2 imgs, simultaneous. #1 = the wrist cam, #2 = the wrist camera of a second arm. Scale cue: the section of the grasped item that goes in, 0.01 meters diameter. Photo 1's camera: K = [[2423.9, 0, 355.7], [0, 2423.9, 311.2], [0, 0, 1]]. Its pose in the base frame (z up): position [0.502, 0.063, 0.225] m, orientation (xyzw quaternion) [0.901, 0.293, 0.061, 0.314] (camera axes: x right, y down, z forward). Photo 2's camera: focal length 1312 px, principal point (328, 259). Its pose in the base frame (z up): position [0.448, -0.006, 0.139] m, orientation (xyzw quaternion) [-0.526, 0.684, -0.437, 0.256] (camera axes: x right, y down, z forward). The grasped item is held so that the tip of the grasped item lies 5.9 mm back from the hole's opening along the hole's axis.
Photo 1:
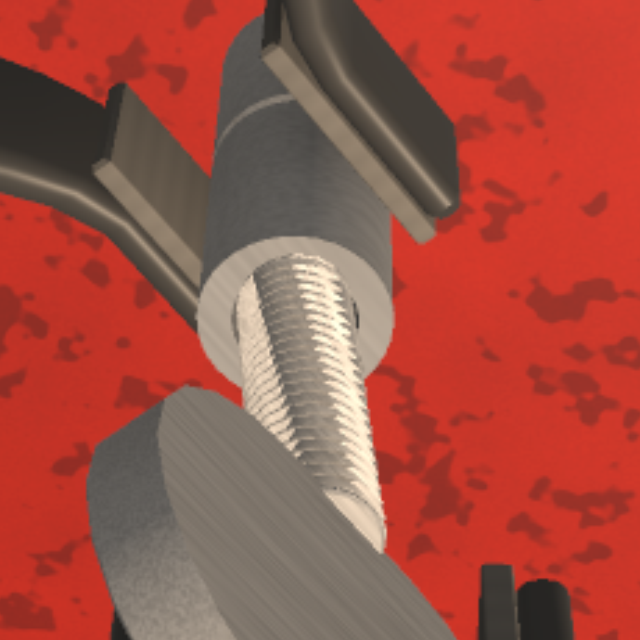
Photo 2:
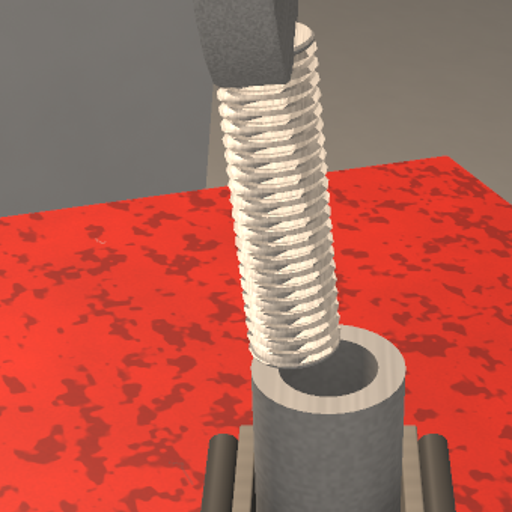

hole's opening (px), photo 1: (295, 320)
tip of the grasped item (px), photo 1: (295, 303)
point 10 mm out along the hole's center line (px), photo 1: (292, 385)
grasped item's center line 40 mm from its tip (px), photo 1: (323, 591)
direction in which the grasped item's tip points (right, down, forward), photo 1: [-0.07, -0.51, 0.86]
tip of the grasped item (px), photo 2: (295, 345)
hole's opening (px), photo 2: (328, 366)
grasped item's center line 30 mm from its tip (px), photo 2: (267, 81)
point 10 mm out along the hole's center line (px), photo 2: (328, 290)
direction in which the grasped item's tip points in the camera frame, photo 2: [0.08, 0.87, 0.49]
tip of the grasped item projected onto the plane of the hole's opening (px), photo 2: (296, 389)
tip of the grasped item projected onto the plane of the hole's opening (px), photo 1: (296, 266)

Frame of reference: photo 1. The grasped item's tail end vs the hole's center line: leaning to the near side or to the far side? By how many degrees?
near side, 2°

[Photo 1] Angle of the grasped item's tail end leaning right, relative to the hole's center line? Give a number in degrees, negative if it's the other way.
4

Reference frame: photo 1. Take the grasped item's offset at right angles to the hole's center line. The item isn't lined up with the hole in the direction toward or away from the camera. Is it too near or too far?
Too near
